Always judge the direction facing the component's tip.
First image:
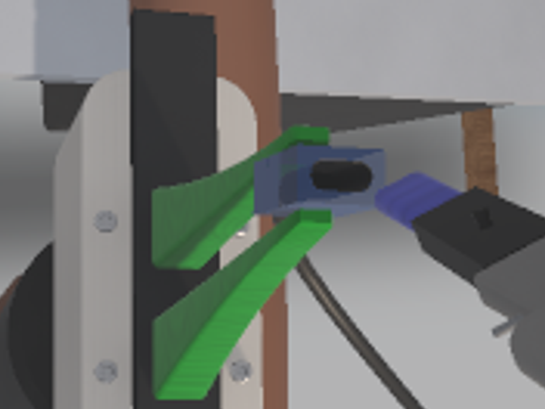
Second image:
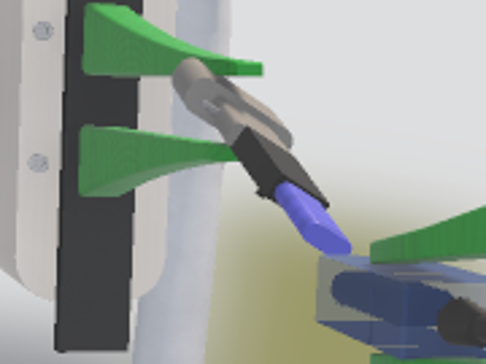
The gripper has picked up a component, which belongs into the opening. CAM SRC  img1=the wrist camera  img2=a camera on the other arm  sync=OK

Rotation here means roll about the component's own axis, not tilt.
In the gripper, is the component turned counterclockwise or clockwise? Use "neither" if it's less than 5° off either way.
clockwise
